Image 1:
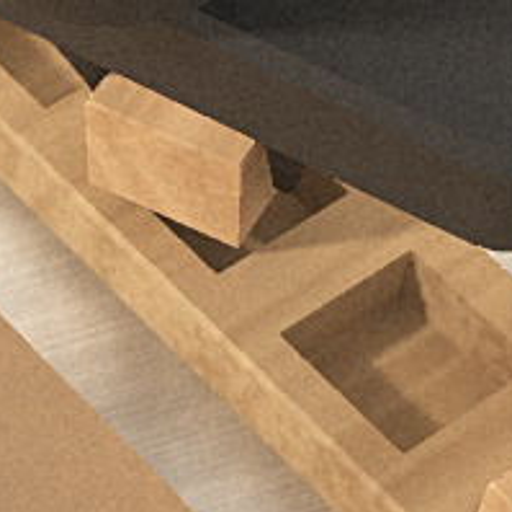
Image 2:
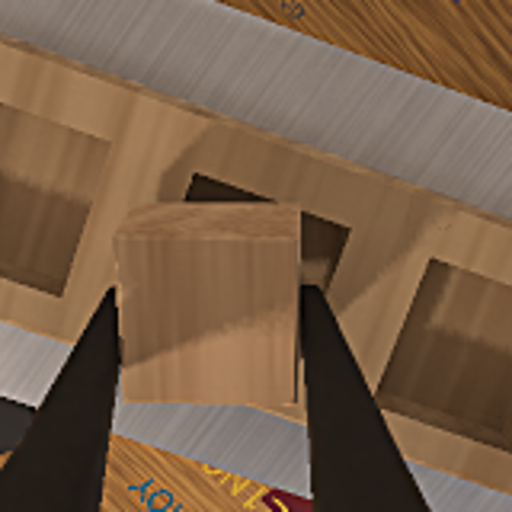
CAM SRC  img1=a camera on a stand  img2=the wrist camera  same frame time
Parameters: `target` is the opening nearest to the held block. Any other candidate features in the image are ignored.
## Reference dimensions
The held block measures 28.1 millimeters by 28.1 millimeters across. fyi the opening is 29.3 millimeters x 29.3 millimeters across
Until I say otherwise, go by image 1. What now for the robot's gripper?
Tilt the held block's back end 6 degrees right and 5 degrees farther from the camera, pivoting on its leading end. Turn it 20 degrees clockwise, as seen from its back end. Move the held block 4.1 mm right and 1.6 mm closer to the camera. Then slide it straight in.
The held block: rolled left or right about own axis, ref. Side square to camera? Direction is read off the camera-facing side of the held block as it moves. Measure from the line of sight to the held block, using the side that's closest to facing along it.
Left
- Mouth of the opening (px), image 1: [225, 178]
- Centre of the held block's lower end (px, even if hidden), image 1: [204, 156]
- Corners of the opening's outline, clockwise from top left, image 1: [101, 163], [233, 86], [349, 192], [217, 274]
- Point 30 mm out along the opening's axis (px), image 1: [249, 50]
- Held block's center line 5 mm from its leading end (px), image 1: [204, 137]
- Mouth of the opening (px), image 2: [245, 277]
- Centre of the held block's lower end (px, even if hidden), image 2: [219, 280]
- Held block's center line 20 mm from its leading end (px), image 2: [208, 321]
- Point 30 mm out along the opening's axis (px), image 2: [243, 320]
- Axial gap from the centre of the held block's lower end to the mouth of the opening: 2.4 mm
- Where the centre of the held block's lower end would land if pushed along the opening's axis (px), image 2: [220, 277]
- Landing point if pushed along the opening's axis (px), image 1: [202, 166]
